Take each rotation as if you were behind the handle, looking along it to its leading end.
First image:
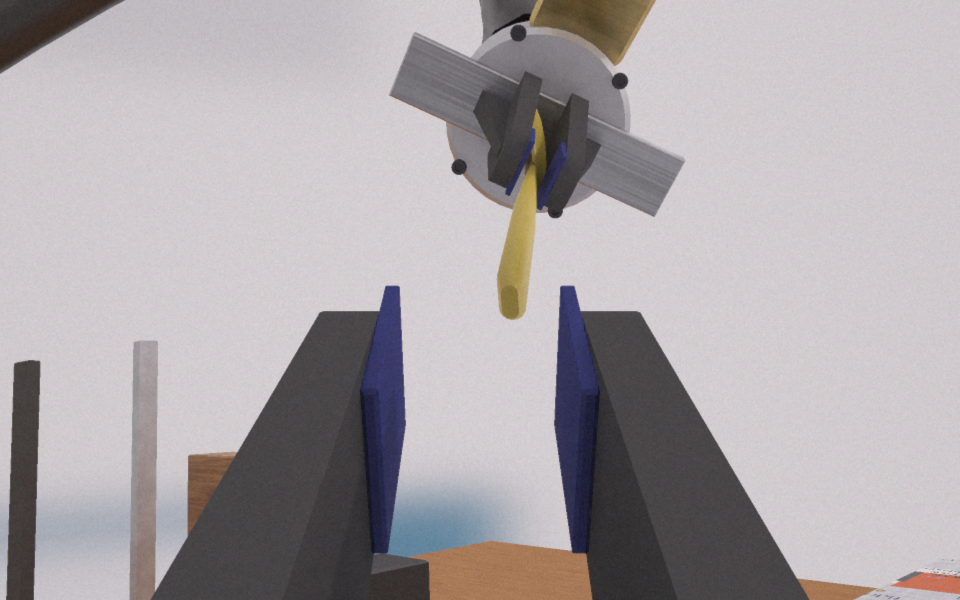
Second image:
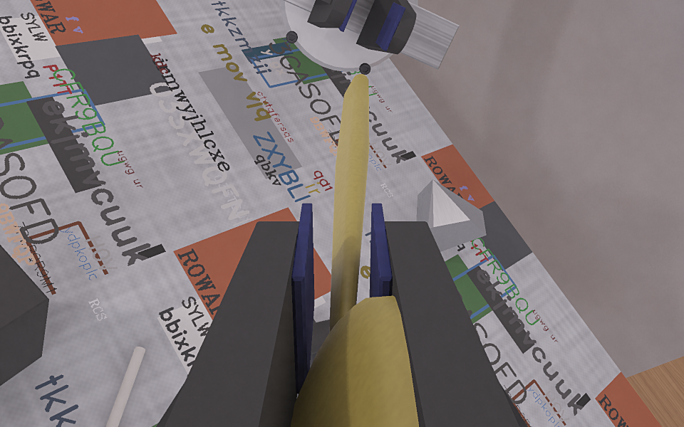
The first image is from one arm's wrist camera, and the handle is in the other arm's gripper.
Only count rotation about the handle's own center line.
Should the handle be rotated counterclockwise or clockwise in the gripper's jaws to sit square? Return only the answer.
counterclockwise
